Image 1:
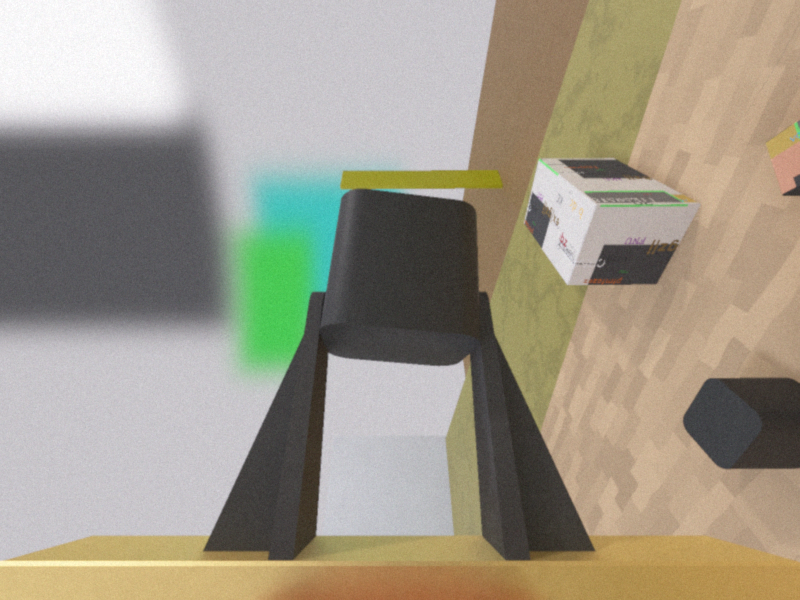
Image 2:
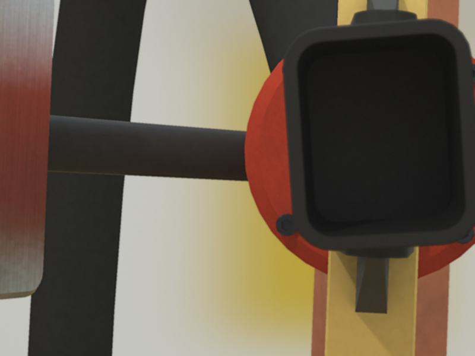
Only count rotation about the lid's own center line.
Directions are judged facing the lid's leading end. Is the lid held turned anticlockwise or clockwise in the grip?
anticlockwise
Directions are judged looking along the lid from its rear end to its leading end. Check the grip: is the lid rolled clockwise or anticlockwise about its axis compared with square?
clockwise
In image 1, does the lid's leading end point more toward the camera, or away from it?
away
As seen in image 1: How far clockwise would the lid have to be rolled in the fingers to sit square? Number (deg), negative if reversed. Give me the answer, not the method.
-6
